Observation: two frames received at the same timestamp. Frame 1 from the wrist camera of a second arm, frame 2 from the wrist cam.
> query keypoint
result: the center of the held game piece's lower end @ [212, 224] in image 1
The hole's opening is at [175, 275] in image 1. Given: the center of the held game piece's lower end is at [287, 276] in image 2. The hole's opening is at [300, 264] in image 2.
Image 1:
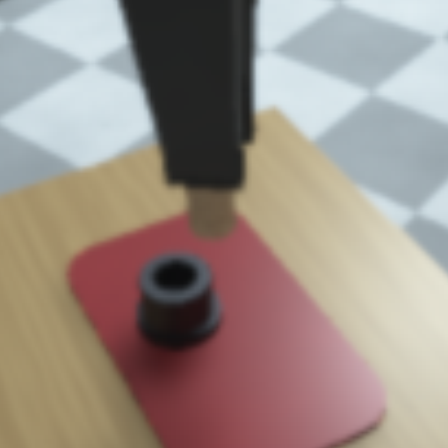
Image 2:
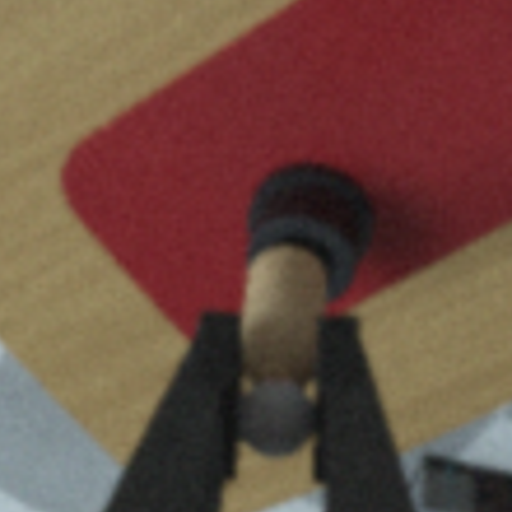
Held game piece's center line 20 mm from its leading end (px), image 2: [280, 356]

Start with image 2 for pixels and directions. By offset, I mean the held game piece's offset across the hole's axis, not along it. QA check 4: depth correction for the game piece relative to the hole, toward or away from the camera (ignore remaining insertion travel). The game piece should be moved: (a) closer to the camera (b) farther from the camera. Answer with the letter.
b

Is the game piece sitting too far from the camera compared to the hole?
No
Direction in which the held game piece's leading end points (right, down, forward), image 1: [0.03, 0.67, 0.74]
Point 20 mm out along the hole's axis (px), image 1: [169, 219]
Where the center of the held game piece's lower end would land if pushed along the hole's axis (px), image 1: [215, 280]
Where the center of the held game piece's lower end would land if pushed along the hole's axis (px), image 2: [303, 212]
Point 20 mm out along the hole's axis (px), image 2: [285, 332]

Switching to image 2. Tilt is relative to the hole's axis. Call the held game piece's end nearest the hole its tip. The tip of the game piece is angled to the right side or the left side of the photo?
It is angled to the left side.

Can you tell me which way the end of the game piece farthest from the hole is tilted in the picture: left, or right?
Right
